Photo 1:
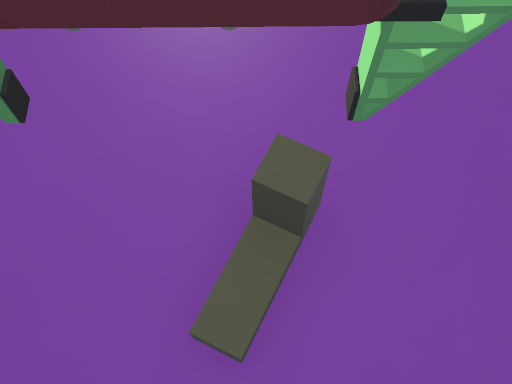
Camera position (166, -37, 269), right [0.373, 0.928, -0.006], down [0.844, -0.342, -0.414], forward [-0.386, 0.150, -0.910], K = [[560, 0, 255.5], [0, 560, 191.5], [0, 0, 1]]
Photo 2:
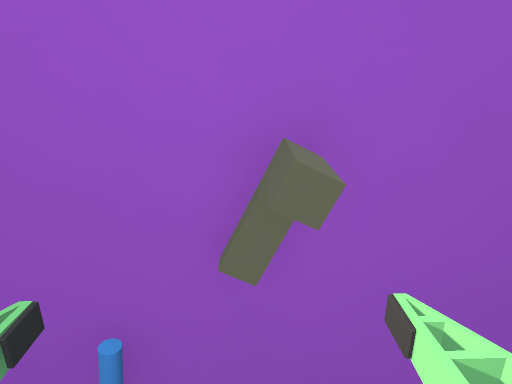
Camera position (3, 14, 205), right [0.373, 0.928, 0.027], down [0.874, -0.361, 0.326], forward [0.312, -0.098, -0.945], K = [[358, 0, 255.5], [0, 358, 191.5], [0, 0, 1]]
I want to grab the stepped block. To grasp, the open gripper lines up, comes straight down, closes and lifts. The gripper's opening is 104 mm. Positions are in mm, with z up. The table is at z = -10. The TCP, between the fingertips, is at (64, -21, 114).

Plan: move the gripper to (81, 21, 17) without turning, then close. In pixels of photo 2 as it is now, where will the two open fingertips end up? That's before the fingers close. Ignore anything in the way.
(217, 199) and (402, 197)

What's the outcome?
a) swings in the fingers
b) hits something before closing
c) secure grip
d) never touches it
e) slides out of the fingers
e
